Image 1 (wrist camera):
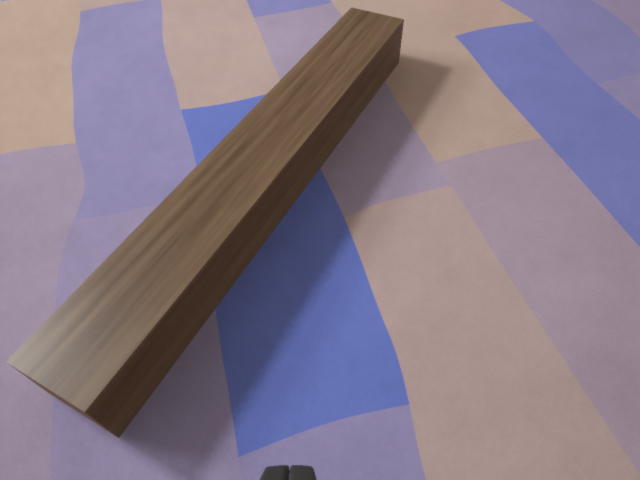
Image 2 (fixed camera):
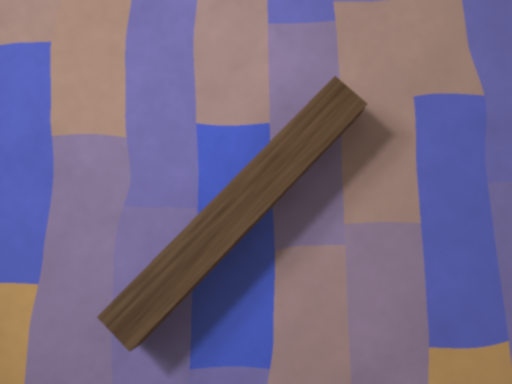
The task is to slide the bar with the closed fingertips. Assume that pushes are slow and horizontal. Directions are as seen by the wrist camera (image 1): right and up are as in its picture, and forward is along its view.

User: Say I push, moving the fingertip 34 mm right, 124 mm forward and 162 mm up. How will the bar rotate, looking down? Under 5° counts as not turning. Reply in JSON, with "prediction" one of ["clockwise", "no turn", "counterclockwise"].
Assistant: {"prediction": "counterclockwise"}
